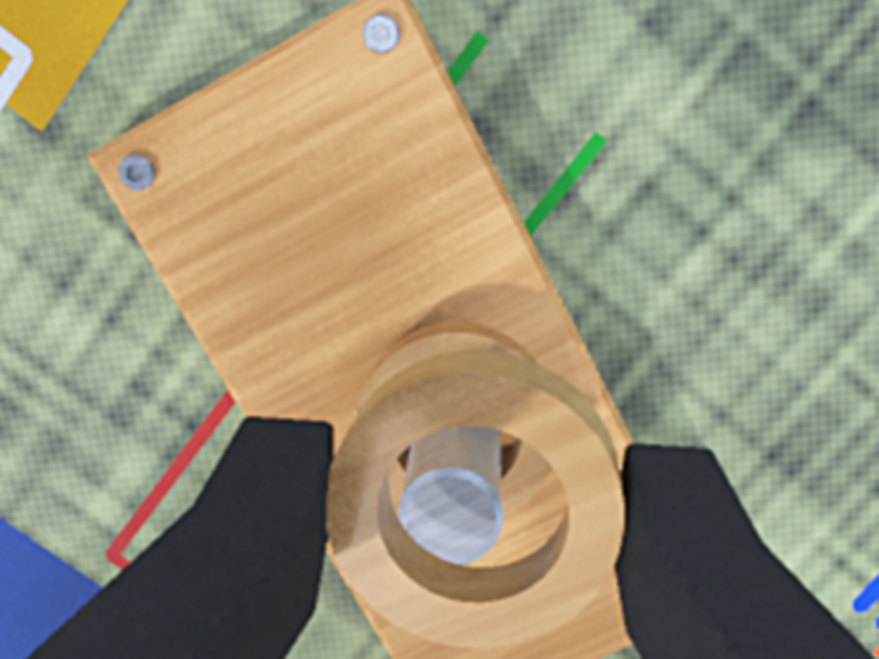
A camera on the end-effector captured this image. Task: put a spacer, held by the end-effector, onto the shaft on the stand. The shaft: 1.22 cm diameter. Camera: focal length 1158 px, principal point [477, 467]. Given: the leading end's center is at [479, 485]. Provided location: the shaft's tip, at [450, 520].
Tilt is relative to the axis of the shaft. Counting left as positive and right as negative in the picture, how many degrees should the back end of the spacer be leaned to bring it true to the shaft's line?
-4°

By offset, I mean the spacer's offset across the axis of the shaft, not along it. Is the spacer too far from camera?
No

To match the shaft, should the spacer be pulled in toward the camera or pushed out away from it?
Pushed out

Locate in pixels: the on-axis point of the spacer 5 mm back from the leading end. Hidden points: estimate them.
[475, 504]

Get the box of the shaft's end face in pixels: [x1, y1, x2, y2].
[405, 477, 495, 562]

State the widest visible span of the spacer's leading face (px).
281 px

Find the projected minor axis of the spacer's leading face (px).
258 px

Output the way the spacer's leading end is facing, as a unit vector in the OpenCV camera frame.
[0.08, -0.37, 0.93]

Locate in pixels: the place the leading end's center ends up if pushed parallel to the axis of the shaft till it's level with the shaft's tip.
[479, 457]
